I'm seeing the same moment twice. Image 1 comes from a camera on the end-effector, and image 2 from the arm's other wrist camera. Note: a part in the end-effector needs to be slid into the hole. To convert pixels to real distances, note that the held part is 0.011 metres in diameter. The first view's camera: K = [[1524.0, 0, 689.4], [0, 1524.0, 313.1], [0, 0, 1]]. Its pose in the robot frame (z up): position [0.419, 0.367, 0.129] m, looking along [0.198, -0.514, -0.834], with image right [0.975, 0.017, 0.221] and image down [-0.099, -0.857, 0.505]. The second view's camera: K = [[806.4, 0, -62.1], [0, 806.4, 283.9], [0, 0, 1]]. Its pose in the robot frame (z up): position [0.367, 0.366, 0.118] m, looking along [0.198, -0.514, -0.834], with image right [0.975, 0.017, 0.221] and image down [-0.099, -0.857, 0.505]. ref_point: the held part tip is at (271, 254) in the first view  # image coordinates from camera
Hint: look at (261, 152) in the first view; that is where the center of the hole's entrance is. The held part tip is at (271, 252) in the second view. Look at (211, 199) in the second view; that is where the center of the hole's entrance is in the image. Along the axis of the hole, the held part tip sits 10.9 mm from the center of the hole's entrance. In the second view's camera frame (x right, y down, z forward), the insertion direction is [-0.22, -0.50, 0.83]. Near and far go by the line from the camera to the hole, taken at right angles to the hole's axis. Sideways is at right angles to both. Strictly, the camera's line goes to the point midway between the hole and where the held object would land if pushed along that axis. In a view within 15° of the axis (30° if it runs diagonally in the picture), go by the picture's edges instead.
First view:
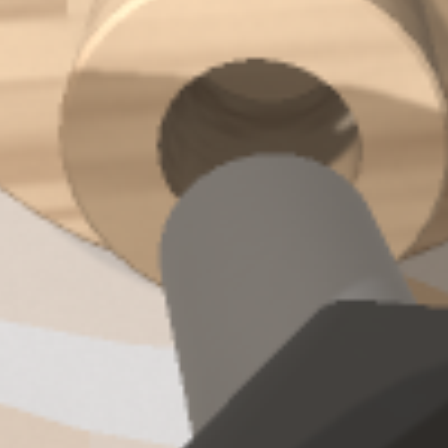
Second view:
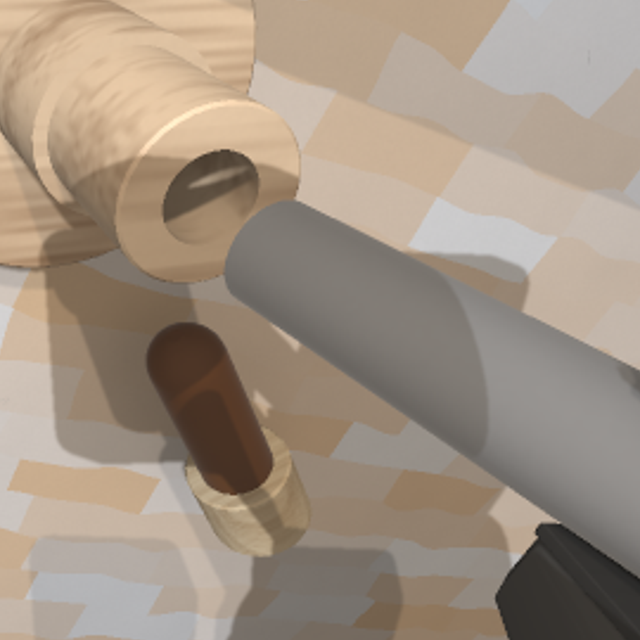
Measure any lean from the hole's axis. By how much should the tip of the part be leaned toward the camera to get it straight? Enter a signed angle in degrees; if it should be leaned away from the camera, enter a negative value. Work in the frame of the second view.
-5°
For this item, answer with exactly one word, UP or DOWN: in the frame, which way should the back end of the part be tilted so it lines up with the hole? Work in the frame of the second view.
DOWN
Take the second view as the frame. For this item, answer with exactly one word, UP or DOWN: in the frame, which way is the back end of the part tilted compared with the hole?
UP
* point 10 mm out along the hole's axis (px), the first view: (259, 233)
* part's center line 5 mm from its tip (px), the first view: (286, 296)
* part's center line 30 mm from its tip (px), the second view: (588, 440)
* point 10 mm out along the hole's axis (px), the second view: (262, 241)
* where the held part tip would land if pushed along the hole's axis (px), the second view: (214, 205)
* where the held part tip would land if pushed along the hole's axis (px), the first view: (273, 163)
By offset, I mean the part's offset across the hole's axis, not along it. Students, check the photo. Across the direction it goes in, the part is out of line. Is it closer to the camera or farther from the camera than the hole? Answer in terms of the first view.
Farther
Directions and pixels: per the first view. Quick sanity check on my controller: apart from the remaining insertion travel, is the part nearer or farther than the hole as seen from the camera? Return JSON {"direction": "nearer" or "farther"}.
{"direction": "farther"}
